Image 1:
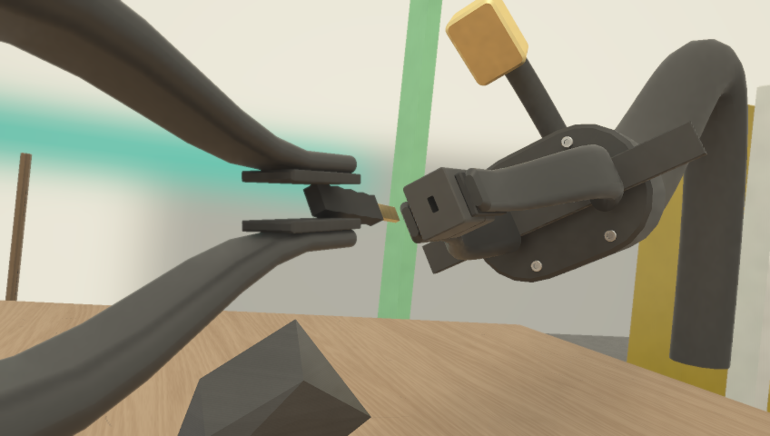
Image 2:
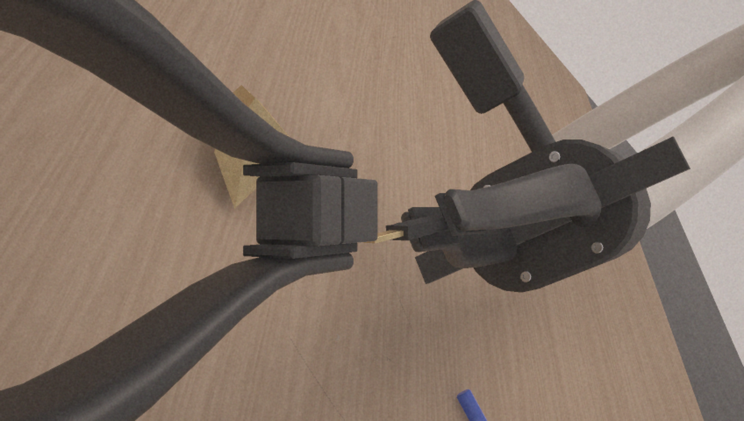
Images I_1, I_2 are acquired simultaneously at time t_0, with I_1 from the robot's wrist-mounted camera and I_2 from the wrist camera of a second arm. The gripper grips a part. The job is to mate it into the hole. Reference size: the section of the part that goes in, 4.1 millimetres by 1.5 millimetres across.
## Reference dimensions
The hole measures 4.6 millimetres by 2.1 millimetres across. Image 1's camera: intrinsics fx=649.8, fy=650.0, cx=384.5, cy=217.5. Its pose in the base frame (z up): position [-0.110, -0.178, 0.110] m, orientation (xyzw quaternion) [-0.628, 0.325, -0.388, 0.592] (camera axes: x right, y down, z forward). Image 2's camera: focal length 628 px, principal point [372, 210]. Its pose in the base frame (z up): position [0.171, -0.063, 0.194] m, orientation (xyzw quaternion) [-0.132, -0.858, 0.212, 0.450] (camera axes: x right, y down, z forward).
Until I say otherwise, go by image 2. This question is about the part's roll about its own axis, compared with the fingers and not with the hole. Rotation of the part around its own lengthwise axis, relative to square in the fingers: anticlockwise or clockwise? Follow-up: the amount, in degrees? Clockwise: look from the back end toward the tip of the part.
Anticlockwise, 25°
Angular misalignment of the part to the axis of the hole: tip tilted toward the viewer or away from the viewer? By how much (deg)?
Away, 4°
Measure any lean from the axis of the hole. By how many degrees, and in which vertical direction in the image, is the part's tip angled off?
6° down
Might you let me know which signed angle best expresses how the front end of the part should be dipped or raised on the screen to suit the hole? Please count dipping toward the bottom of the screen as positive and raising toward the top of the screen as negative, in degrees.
-6°
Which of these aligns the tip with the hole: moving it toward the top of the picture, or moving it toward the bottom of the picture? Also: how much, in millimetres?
Up, 7.4 mm
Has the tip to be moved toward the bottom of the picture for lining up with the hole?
No
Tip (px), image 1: [395, 215]
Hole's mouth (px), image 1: [432, 204]
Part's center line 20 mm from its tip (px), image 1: [360, 208]
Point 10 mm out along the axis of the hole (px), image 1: [416, 204]
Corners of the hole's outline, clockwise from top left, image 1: [426, 198], [432, 195], [439, 210], [433, 213]
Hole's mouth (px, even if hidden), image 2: [347, 210]
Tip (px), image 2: [368, 240]
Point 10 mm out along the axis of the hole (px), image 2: [369, 210]
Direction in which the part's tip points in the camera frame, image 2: [-0.56, 0.10, -0.82]
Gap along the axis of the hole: 9.1 mm
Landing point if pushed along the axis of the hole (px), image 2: [348, 241]
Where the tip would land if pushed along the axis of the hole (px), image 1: [410, 214]
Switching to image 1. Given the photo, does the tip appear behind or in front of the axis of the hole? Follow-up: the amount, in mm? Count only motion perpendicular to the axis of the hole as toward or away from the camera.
Behind, 6.9 mm
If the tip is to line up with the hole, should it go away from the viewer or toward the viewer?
Toward
